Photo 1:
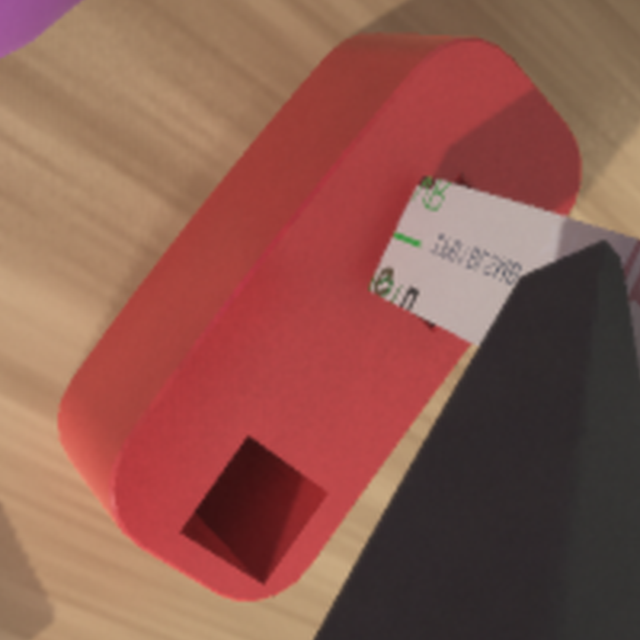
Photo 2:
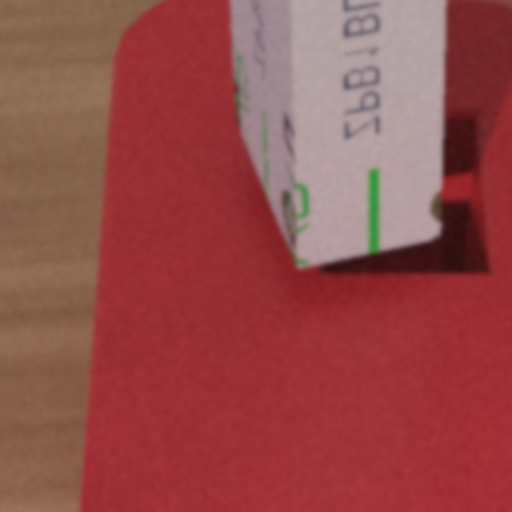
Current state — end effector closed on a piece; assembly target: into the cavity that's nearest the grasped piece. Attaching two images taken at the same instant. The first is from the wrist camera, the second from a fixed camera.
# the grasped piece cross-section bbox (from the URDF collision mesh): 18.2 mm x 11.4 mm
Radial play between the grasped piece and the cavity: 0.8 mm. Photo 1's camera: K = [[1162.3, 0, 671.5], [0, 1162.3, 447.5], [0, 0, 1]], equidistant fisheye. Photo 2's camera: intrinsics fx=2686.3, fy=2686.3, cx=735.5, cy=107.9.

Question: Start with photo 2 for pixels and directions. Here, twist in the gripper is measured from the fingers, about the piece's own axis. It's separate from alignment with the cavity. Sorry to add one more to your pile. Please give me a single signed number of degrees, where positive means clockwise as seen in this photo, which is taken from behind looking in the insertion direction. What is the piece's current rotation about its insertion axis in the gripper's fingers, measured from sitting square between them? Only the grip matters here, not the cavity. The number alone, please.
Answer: -15
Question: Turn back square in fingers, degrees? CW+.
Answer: +15°
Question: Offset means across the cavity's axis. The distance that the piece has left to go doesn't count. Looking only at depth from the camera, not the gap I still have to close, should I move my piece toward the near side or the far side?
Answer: Toward the far side.
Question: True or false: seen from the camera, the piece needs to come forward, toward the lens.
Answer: False
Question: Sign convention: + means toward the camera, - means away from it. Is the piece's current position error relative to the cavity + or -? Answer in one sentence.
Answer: The error is +.
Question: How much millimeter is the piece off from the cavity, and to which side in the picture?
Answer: 5.4 mm to the left
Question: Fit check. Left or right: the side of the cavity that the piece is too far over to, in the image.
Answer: Left
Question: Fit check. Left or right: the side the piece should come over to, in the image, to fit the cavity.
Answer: Right
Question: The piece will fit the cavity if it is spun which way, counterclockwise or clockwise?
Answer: clockwise
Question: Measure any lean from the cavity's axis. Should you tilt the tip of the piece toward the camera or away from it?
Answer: toward
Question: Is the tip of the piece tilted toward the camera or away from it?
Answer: away
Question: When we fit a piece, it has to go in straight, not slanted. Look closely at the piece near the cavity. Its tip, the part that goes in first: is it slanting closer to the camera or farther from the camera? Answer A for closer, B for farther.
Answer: B
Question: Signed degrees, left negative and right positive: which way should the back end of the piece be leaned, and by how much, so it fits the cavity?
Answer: +2°
